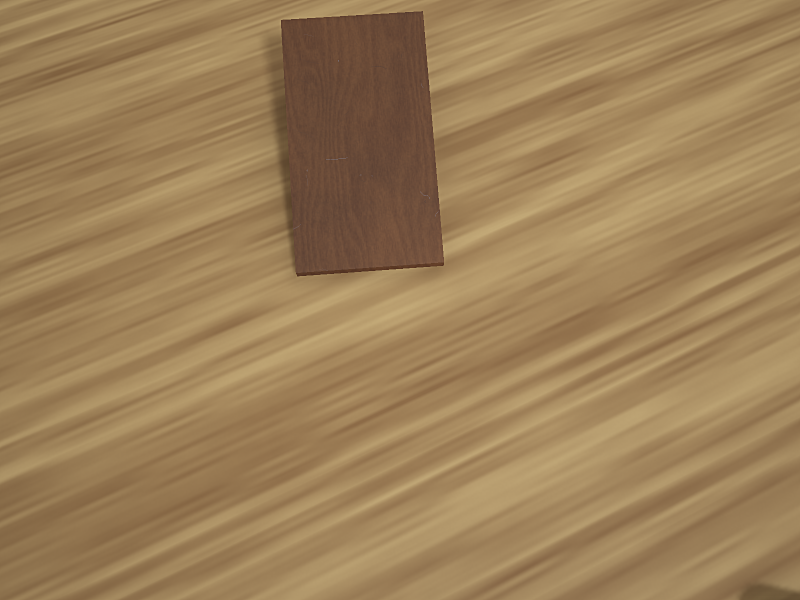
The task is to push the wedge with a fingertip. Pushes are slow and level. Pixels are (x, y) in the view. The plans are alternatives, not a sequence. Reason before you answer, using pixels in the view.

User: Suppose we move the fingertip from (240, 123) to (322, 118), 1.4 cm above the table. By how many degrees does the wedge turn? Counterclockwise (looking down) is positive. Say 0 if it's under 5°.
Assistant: Center of mass: (360, 121)
Looking along the push, its line passes 0.1 cm right of the center of mass.
That leaves almost no lever to turn it.
Answer: 0

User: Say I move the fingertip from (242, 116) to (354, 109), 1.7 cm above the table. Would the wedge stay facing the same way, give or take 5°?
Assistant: Center of mass: (360, 121)
The line of the push goes through the center of mass.
That leaves almost no lever to turn it.
Answer: Yes.

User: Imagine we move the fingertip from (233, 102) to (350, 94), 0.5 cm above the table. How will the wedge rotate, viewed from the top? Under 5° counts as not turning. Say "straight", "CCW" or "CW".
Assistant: Center of mass: (360, 121)
Looking along the push, its line passes 1.7 cm left of the center of mass.
Pushing on the left turns it clockwise.
Answer: CW

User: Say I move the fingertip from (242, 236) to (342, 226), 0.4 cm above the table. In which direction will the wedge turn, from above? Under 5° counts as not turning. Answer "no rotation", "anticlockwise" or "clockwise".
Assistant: Center of mass: (360, 121)
Looking along the push, its line passes 4.1 cm right of the center of mass.
Pushing on the right turns it counterclockwise.
Answer: anticlockwise

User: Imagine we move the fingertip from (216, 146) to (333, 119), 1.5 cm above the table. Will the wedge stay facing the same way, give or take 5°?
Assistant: Center of mass: (360, 121)
The line of the push goes through the center of mass.
That leaves almost no lever to turn it.
Answer: Yes
